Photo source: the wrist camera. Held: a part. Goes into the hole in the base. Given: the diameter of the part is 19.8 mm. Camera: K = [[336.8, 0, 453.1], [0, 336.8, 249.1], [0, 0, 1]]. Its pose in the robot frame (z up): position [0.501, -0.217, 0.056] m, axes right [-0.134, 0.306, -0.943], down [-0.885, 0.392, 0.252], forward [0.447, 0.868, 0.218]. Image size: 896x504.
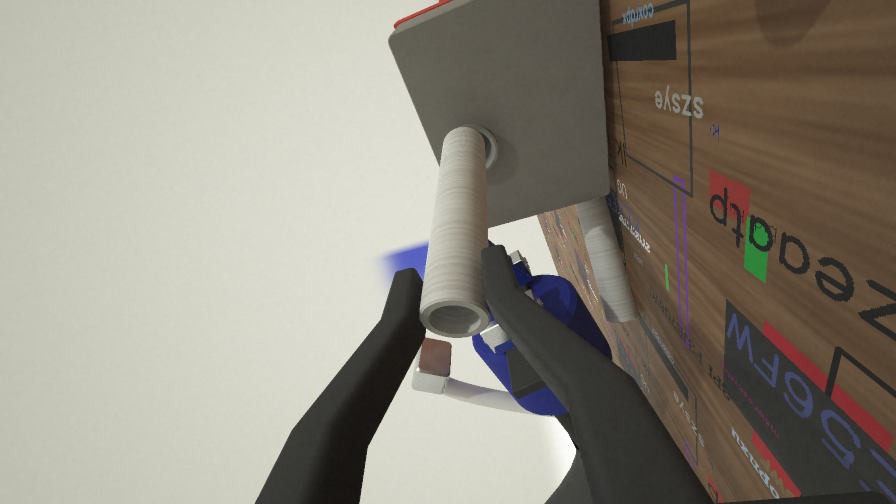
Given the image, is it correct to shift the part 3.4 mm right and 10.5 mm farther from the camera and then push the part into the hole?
No. Tilt the part's tail end 3° right and 5° closer to the camera, pivoting on its tip. Then make that move, and slide it straight in.
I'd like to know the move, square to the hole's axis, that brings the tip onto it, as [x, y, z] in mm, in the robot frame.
[-4.4, 10.0, -0.8]
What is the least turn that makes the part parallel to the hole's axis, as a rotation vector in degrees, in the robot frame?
[2, -4, 4]
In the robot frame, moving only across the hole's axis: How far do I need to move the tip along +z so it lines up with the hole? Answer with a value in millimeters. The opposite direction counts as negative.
-0.8
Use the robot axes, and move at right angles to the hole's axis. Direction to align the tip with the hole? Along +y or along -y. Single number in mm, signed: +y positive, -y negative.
10.0
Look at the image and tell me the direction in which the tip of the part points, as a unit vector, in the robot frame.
[0.94, 0.34, -0.07]
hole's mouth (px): (471, 152)
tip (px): (463, 147)
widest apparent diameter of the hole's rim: 42 px
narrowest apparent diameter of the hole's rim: 39 px
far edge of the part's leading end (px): (465, 165)
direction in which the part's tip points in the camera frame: [0.05, -0.72, 0.70]
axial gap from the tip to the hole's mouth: 16.2 mm
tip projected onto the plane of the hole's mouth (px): (463, 133)
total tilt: 6°
